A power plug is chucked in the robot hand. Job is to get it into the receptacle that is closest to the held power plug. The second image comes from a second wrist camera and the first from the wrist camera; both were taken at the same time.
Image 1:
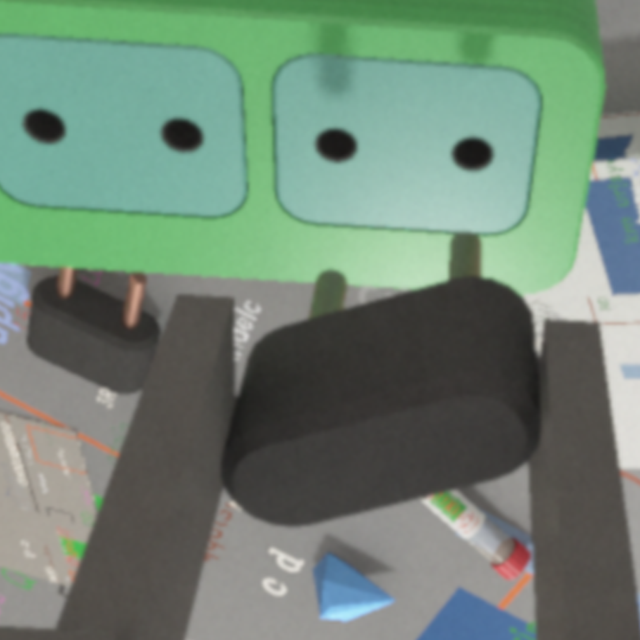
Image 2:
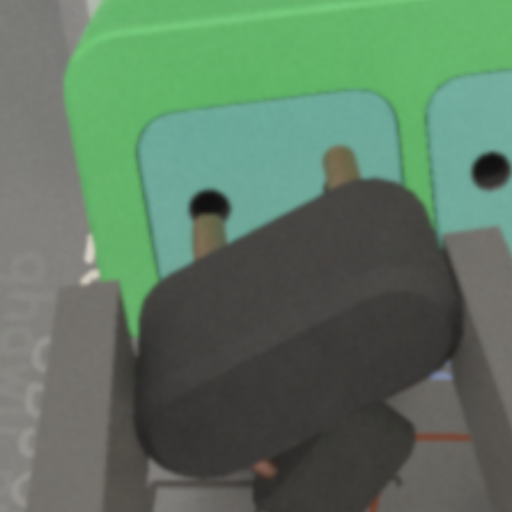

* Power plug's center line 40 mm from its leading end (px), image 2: (299, 381)
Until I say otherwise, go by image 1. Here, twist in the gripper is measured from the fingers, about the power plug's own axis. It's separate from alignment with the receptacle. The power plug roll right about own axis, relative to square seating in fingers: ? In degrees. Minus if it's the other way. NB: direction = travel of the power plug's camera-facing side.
-22.7
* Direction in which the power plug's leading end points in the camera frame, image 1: [0.02, -0.52, 0.85]
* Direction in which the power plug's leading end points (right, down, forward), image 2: [-0.15, -0.49, 0.86]
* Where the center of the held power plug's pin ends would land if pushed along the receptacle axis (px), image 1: (404, 187)
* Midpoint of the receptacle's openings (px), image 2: (276, 200)
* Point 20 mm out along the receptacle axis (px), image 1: (396, 242)
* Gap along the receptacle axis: 16.1 mm
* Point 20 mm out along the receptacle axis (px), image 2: (283, 251)
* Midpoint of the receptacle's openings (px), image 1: (404, 149)
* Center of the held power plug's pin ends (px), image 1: (398, 262)
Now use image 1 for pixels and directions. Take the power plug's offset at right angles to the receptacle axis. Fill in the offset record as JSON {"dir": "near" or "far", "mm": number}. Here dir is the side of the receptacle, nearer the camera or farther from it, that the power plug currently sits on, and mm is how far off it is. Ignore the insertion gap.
{"dir": "far", "mm": 6.6}
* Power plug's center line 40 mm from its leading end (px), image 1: (378, 457)
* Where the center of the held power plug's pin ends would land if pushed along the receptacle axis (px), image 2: (269, 155)
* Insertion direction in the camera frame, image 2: [-0.12, -0.34, 0.93]
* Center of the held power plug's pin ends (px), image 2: (273, 193)
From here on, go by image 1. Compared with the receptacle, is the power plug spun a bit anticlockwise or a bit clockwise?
anticlockwise
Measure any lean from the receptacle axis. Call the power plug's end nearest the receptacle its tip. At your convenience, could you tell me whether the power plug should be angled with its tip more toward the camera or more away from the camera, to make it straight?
Toward
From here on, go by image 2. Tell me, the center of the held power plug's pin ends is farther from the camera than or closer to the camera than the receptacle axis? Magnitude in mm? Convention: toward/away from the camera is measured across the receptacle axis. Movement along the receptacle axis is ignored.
Closer, 6.7 mm
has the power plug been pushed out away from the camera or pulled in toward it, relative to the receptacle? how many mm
pulled in toward the camera, 6.7 mm
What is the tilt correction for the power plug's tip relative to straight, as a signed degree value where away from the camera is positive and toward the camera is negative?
+9.6°
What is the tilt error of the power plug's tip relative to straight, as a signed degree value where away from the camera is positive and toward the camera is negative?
-9.6°
